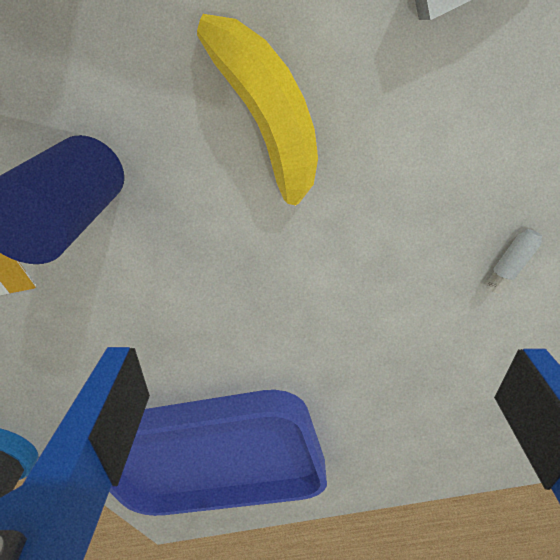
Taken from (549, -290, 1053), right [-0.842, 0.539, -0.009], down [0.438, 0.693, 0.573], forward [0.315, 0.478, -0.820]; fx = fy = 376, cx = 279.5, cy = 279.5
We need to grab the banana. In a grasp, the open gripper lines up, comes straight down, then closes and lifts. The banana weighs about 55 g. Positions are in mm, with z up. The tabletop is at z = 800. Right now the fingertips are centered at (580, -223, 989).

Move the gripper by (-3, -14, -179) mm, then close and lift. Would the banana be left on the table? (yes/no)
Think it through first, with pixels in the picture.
Open fingertips: (219, 135) and (366, 135)
Their height above the table: 10 mm
Way in: clear.
The fingers overlap it by 17 mm from their tips.
Width at the pads: 36 mm
Once gripped, the pads press on it about 5° from head-on.
Weight: about 55 g
Center of mass: (273, 114), 15 mm horizontally from the middle of where it's gripped
The pads can hold that.
Answer: no

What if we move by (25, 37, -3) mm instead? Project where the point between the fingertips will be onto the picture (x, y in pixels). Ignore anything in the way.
(311, 457)

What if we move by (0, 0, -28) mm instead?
(315, 303)
